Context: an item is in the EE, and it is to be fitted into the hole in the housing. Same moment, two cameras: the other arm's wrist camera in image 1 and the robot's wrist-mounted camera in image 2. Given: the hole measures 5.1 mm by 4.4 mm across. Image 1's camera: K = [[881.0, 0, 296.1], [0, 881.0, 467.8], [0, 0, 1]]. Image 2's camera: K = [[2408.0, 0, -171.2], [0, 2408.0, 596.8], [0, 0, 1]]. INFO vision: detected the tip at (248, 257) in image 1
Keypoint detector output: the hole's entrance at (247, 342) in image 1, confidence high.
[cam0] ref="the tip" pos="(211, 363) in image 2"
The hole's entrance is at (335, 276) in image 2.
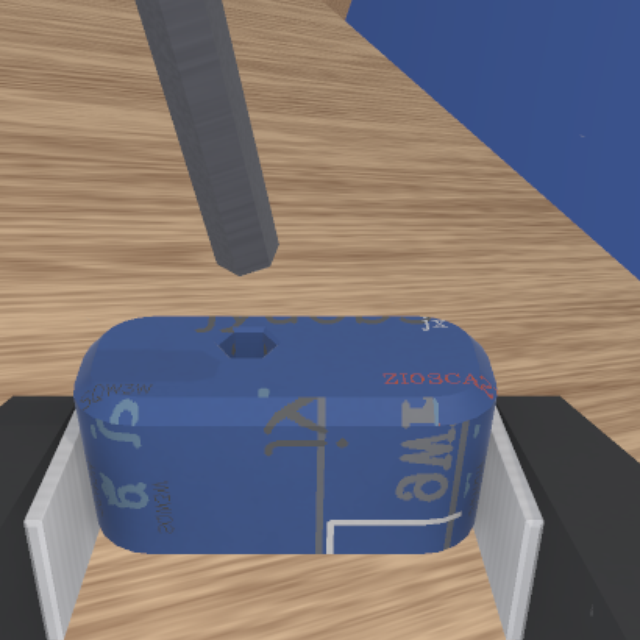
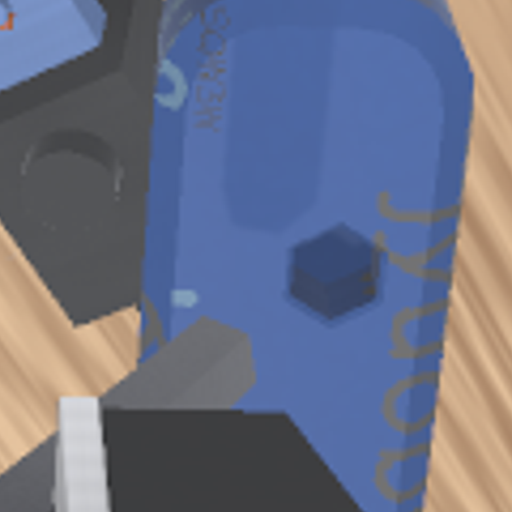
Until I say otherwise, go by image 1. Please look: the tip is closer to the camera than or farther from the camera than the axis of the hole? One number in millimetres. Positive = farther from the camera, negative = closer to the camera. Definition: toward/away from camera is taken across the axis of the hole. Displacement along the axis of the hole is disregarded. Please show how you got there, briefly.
Image 1: tip at (248, 257), hole at (247, 342)
Image 2: tip at (211, 363), hole at (335, 276)
Let g be the gap along the axis, d the offset away from image 1's camera, and s the offset to the right in image 1
s ≈ 0.4 mm
In image 1 it looks 6.1 mm out along the axis: 0.85 g + 0.52 d = 6.1
In image 2 it looks -6.3 mm across the axis (right is positive): 0.99 d - 0.16 s = -6.3
Solving: g = 11.0 mm, d = -6.3 mm
So: -6.3

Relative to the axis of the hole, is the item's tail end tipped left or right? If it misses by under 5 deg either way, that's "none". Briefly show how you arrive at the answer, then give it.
Tip at (248, 257)
10 mm back along its center line: (215, 134)
If it were straight, that would be at (243, 117)
The difference has a component of 28.5 px left
At about 15.41 px/mm, that's 28.5 / 15.41 = 1.8 mm
Its tail end leans asin(1.8 / 10) = 10° that way, so its tip points right
So: Left

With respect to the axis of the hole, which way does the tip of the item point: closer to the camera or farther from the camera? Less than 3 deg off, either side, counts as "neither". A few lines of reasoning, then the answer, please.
If it were straight, the item would be seen about 64° from end-on
It's seen about 52° from end-on
Its tail end leans 64 - 52 = 12° closer to the camera, so its tip points farther from the camera
So: Farther

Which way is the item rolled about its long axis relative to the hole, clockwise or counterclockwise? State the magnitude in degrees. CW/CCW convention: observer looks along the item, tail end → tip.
Counterclockwise, 14 deg

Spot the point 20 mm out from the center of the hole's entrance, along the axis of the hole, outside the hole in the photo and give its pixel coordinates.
(237, 103)

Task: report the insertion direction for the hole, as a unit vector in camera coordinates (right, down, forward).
[0.00, 0.77, 0.64]

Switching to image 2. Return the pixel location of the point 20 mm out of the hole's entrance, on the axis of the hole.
(356, 429)

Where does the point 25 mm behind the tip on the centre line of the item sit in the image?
(76, 482)

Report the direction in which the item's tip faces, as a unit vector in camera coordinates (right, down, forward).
[0.35, -0.27, 0.90]

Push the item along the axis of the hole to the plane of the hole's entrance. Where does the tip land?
(211, 284)

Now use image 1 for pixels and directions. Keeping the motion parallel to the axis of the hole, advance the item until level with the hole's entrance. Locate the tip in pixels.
(253, 383)
